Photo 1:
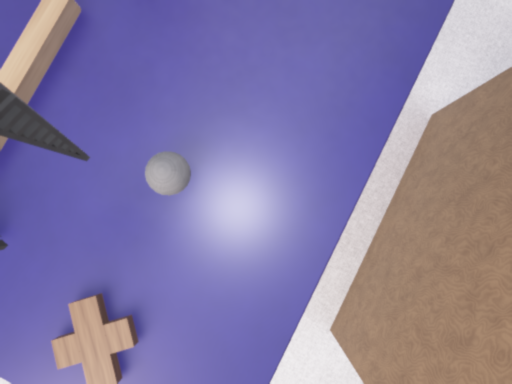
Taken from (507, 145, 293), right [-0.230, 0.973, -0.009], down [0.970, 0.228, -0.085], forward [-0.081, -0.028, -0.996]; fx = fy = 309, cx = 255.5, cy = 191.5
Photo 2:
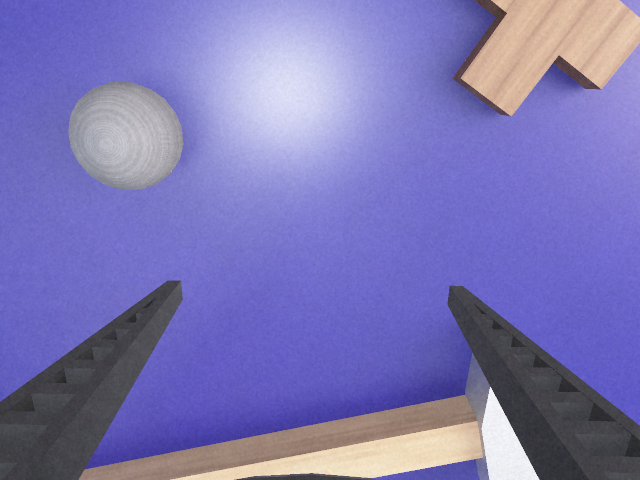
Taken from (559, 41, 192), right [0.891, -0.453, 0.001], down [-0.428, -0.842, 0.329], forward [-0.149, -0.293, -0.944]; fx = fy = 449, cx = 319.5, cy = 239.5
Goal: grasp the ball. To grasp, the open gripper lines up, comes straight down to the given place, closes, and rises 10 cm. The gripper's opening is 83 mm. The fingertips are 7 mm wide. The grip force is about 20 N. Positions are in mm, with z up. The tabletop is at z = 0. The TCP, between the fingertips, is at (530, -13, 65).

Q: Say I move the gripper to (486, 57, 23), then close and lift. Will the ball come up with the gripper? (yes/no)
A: yes

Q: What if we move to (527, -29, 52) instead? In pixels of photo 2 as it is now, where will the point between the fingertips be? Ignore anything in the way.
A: (328, 316)

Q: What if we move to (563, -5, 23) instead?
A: (383, 192)

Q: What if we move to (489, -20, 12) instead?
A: (241, 291)

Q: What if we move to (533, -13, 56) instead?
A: (325, 276)
